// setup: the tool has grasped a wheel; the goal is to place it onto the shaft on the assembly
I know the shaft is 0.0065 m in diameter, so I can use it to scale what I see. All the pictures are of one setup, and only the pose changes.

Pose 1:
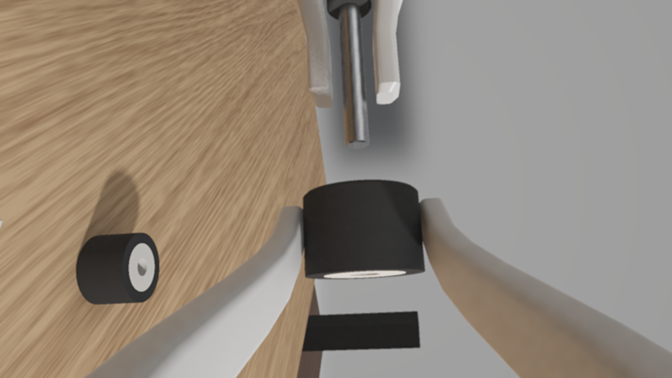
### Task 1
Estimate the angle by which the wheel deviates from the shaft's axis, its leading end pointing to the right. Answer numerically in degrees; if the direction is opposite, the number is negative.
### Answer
0
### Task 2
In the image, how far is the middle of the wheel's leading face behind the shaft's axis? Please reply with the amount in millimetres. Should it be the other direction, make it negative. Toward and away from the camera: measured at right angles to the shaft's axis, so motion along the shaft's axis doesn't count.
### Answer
0.0
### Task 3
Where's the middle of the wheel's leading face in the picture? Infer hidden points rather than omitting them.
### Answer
(360,194)

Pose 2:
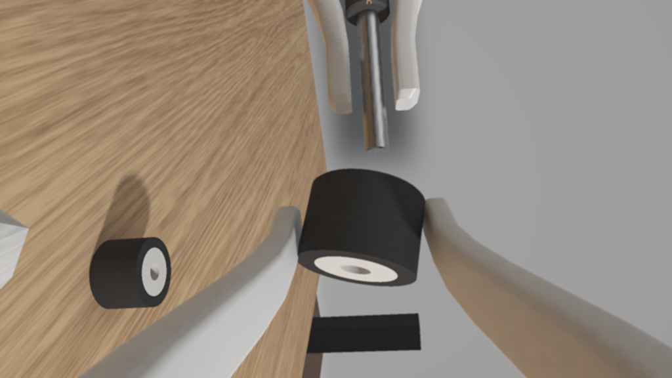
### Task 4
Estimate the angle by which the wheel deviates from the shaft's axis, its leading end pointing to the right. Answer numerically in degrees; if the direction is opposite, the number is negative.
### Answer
12
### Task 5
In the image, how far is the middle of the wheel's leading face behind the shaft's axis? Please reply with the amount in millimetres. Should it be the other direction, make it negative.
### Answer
0.1
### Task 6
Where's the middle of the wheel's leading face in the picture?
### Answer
(368,193)

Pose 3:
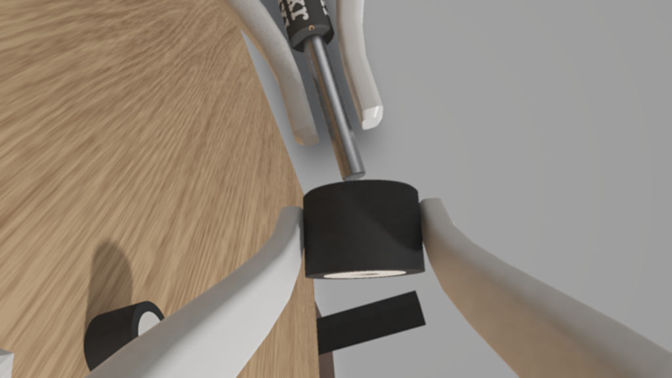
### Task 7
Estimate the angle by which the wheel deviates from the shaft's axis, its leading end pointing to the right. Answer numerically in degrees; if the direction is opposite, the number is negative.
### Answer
13
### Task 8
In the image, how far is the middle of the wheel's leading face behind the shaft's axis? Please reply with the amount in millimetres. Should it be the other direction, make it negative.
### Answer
0.6
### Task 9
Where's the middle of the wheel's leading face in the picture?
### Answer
(360,194)

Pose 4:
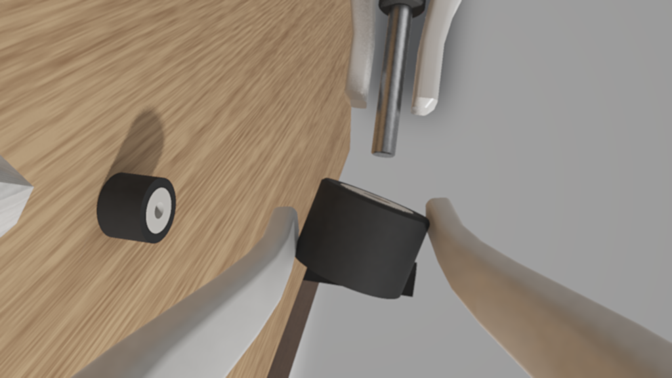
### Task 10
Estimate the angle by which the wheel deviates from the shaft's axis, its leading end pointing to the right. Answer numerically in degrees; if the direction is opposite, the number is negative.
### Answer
15
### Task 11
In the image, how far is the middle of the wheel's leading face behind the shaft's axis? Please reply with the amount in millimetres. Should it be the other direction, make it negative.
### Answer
-4.0
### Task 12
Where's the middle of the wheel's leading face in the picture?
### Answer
(376,198)
